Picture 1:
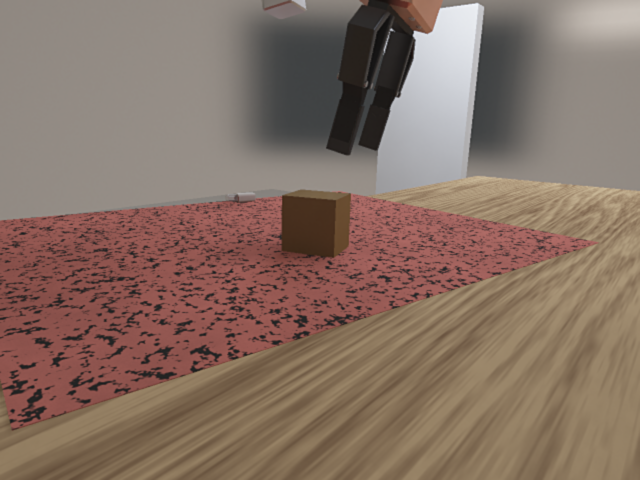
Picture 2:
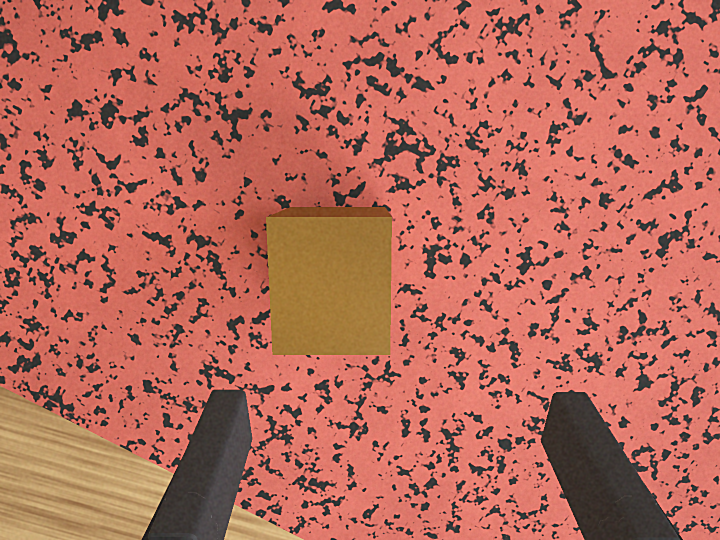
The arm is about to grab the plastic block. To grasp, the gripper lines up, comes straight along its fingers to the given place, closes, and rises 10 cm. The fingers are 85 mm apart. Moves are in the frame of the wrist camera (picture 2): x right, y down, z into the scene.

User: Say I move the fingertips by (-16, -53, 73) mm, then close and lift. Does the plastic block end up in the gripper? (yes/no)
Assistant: yes
